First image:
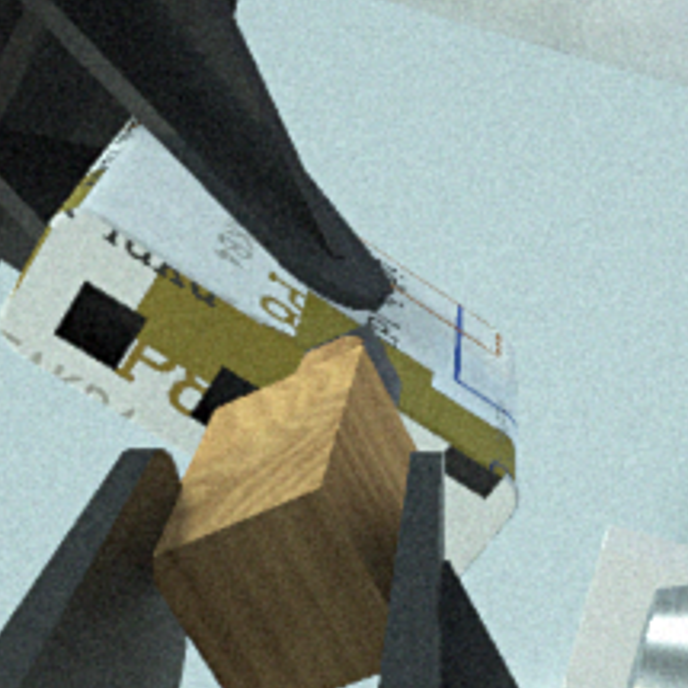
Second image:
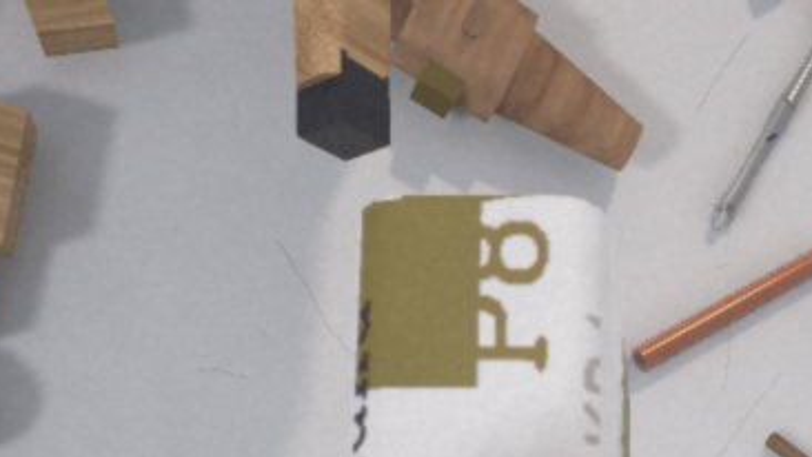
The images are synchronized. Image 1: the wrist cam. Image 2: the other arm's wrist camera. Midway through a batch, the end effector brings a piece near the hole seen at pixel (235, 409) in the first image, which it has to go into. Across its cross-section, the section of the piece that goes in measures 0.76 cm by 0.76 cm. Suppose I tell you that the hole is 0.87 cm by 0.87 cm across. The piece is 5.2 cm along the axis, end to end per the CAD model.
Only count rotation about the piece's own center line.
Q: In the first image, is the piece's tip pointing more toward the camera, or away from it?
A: Away

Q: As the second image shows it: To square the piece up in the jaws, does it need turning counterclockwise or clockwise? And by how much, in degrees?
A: Counterclockwise, 25°
